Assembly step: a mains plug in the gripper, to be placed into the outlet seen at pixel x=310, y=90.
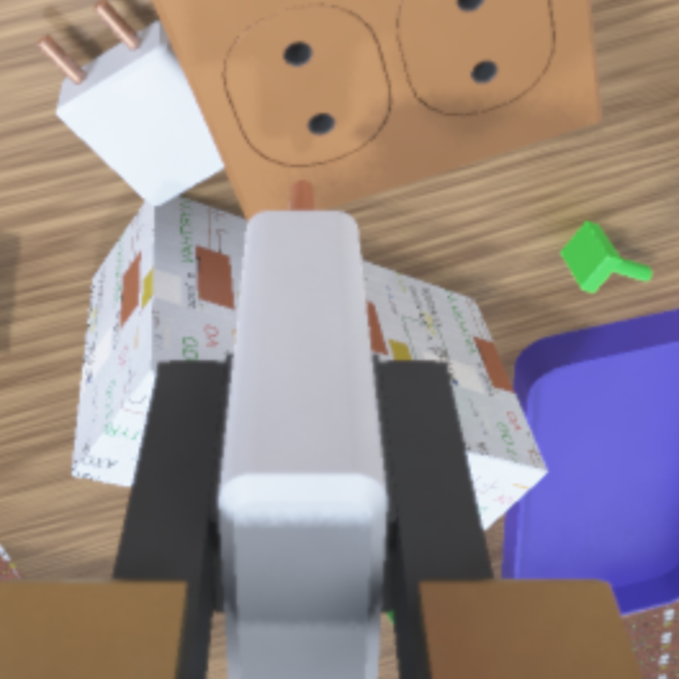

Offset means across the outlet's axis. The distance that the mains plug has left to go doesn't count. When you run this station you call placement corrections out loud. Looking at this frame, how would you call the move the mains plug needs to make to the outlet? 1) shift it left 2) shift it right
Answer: 2

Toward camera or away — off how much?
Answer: 15.5 mm away from the camera.

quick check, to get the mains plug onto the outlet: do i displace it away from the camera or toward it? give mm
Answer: toward the camera, 15.5 mm

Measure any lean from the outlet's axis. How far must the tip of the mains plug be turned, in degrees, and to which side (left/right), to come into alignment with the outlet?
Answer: 7 degrees, left

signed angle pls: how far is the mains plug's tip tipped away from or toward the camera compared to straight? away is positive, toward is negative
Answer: +9°

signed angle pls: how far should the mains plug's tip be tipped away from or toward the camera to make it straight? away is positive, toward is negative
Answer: -9°

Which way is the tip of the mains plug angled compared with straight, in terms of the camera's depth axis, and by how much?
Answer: Away from the camera, 9°

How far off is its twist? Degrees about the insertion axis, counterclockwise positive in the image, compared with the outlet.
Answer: -16
